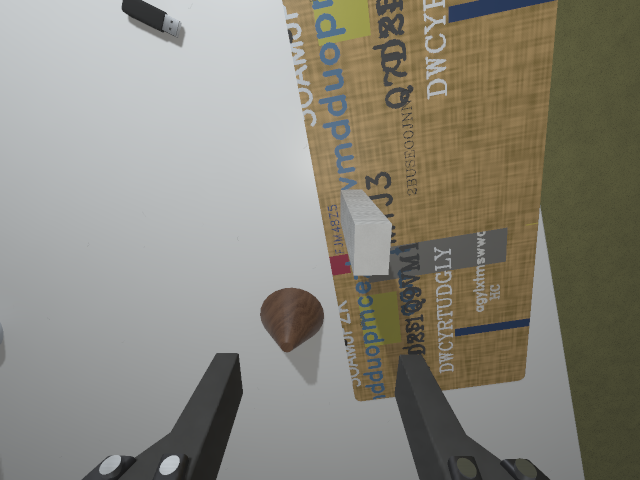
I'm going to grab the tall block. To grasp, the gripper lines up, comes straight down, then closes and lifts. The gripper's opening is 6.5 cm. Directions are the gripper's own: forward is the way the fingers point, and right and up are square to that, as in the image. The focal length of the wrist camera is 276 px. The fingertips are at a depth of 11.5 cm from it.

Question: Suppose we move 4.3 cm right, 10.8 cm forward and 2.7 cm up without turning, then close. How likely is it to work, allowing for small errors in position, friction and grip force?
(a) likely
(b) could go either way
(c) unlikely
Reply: a

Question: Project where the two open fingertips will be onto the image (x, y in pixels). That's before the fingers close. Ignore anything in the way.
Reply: (333, 233) and (420, 233)

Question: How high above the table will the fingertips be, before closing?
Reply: 8.4 cm

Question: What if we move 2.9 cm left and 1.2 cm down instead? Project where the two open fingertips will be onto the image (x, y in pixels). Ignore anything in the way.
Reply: (177, 394) and (327, 395)

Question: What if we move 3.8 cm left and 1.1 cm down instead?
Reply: (156, 393) and (306, 394)

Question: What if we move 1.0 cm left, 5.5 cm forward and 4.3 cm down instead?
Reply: (253, 358) and (352, 359)

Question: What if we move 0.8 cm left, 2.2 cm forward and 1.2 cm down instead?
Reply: (240, 358) and (368, 359)

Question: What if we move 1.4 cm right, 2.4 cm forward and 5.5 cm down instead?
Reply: (285, 416) and (400, 417)

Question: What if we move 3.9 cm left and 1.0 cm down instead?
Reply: (152, 391) and (303, 392)

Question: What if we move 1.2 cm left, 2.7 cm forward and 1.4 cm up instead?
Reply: (229, 307) and (360, 308)

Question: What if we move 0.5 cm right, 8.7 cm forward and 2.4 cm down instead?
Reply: (283, 306) and (370, 307)
